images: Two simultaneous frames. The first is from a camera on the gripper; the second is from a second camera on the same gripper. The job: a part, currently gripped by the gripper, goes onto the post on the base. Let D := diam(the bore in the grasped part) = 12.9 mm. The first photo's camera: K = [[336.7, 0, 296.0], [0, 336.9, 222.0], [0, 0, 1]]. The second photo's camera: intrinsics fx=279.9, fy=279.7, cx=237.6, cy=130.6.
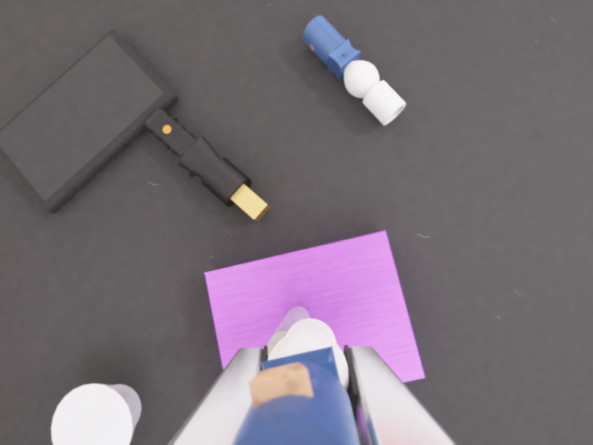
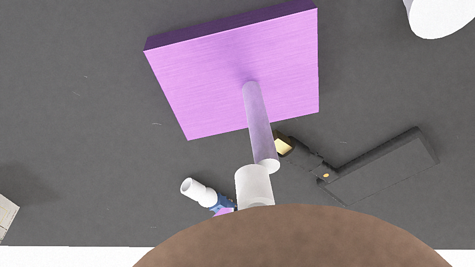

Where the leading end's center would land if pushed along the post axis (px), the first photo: [310, 343]
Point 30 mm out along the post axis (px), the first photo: [273, 380]

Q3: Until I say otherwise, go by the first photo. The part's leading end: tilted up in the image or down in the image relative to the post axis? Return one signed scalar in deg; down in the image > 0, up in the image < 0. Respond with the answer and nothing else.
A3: 0

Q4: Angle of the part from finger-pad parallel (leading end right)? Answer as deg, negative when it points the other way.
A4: +5
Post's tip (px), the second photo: [267, 166]
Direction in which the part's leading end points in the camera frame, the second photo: [-0.09, -0.69, 0.72]
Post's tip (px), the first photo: [285, 350]
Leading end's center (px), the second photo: [251, 174]
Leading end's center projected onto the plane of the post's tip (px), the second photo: [250, 170]
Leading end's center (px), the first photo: [310, 344]
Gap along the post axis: 2.4 mm
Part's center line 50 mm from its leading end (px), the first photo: [302, 408]

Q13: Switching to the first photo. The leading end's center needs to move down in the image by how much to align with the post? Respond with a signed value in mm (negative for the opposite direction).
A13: +2.5

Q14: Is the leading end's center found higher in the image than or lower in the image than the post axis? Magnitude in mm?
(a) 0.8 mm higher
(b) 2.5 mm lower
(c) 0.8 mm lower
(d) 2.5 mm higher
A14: d
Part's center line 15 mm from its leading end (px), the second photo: [255, 200]
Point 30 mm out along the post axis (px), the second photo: [279, 220]
